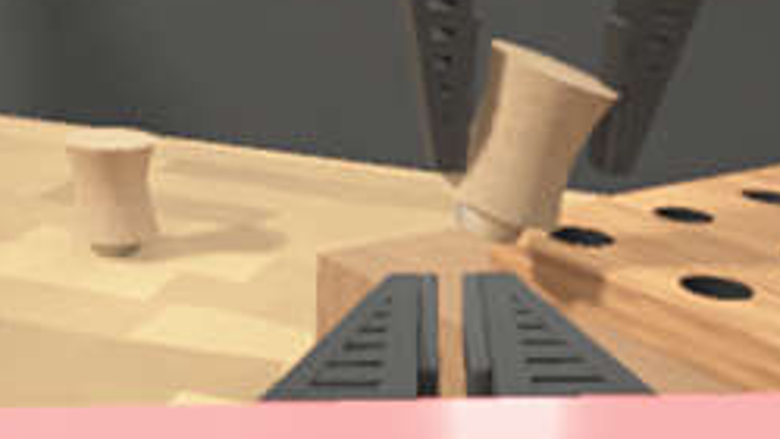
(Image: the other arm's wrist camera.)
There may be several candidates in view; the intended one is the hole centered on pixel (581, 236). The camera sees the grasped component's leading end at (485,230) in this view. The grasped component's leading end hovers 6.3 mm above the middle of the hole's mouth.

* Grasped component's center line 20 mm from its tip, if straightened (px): (495,139)

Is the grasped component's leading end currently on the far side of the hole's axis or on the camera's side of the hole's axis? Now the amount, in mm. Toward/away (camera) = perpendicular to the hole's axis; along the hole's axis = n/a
Unclear from this view: probably between 30.0 mm to the camera's side and 18.0 mm to the camera's side. A closer look or another angle would help.
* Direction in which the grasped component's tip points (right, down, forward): [-0.36, 0.83, 0.42]
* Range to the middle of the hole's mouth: 26.0 cm

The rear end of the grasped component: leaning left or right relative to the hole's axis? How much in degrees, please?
17.0 degrees right
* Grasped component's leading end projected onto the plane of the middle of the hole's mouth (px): (483,257)

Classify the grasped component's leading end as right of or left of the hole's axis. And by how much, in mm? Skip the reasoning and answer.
22.0 mm left
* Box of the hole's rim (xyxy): [547, 226, 615, 247]
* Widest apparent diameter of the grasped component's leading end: 62 px
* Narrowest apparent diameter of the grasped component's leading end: 16 px
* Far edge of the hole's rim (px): (581,226)
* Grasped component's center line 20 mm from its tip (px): (522,145)
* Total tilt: 17.1 degrees
